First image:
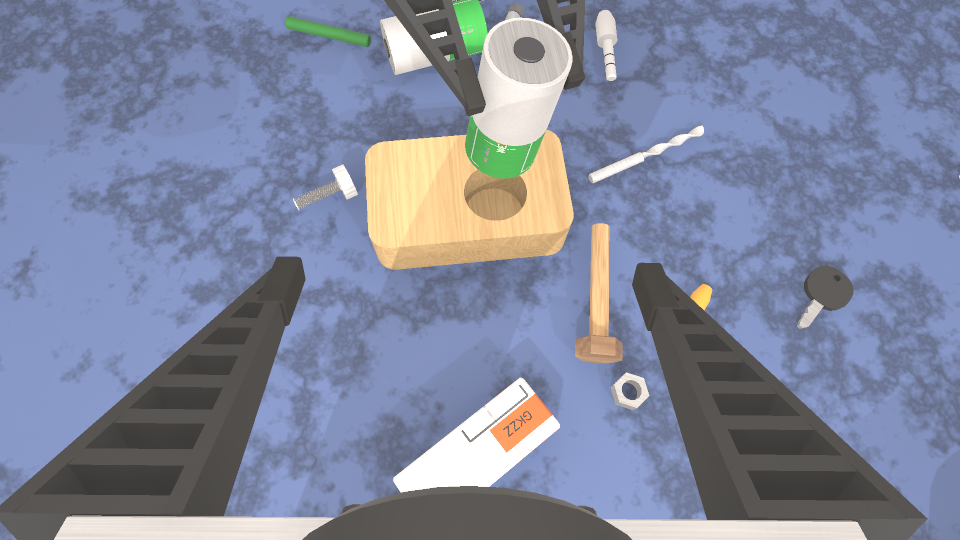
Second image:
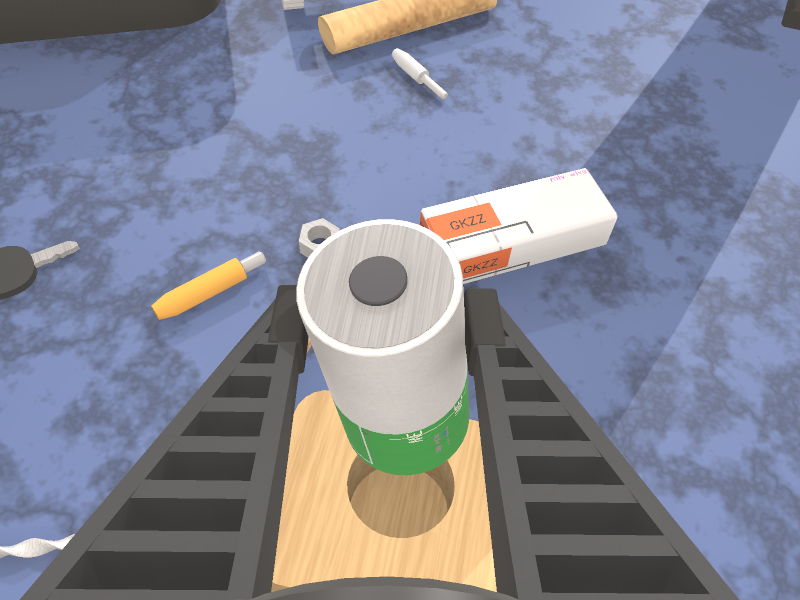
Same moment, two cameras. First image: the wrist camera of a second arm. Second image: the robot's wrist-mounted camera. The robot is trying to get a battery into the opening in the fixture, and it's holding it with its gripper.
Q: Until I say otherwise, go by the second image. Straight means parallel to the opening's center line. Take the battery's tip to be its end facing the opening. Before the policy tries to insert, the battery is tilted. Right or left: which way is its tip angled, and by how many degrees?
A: Right, 7 degrees
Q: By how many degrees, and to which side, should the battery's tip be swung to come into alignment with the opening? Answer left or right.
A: 7 degrees, left
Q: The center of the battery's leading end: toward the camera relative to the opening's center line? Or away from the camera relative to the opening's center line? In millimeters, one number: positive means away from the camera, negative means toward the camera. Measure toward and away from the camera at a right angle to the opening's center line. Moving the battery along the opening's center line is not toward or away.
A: 1.9
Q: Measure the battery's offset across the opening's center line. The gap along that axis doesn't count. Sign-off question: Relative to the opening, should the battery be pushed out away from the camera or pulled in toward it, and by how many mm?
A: In toward the camera, 1.9 mm
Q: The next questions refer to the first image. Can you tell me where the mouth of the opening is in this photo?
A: (495, 192)
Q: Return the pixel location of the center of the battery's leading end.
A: (500, 148)
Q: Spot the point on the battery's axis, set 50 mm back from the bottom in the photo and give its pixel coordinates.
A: (522, 72)
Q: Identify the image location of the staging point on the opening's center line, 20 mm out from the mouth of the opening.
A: (497, 173)
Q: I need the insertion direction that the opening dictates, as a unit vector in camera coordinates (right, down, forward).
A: [-0.02, 0.35, 0.94]
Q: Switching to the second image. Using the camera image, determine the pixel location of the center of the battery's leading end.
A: (406, 415)
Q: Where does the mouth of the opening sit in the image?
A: (400, 483)
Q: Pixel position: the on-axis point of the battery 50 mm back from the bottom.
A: (385, 312)
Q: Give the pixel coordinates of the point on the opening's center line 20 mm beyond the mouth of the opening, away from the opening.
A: (403, 459)
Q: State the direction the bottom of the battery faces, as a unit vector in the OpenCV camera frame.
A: [0.10, 0.56, 0.82]
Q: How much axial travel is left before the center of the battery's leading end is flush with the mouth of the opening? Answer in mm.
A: 45.6 mm
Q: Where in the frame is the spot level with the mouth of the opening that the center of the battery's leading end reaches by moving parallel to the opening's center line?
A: (401, 478)
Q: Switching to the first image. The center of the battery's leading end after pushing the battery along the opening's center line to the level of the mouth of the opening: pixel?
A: (496, 195)
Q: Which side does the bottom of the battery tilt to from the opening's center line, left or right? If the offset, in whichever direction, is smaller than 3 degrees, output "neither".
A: Left
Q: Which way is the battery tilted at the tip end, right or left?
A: Left
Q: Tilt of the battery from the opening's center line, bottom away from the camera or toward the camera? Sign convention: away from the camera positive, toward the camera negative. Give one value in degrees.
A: -3
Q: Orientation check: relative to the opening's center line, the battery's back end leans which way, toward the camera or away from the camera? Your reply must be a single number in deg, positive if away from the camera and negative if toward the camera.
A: 3
